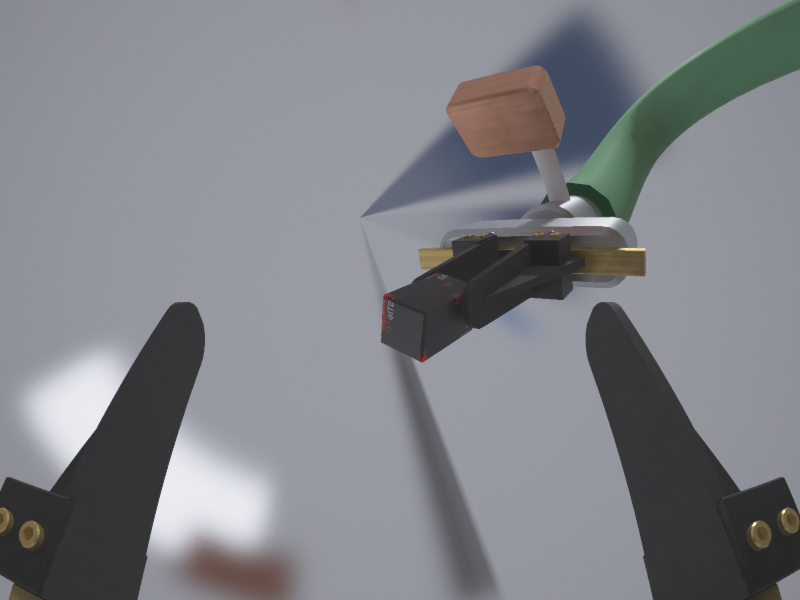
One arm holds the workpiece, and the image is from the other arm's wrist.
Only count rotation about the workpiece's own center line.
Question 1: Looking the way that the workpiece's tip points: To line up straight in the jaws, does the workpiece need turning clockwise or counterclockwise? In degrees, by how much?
15° clockwise

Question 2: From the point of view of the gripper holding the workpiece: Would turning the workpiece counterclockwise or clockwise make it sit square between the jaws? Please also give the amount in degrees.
15° clockwise

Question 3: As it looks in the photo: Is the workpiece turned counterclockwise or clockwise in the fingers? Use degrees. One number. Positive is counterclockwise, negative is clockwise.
-15

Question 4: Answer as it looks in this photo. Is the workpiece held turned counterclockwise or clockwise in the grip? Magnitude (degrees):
15° clockwise
